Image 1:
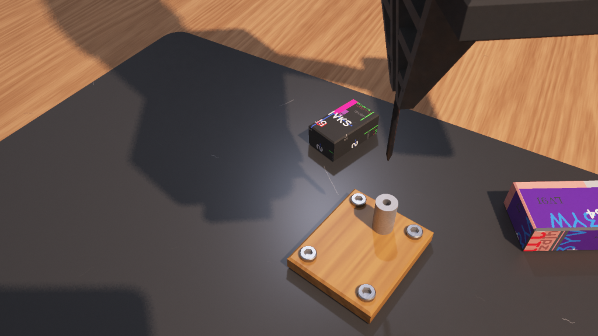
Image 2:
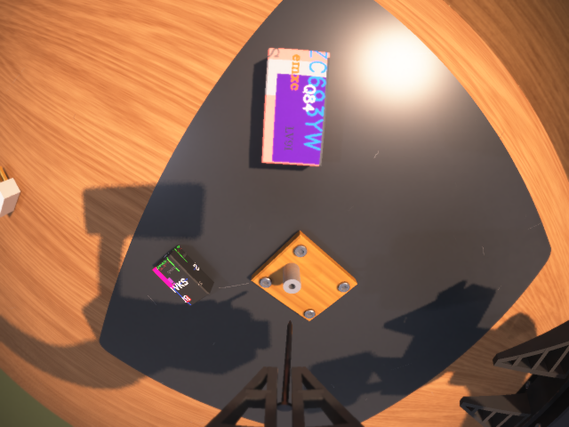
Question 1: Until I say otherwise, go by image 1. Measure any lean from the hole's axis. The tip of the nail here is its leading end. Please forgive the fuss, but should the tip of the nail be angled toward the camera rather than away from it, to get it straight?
No
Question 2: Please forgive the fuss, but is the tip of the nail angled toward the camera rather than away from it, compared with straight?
Yes
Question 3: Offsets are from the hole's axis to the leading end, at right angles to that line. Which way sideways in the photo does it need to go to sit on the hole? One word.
right
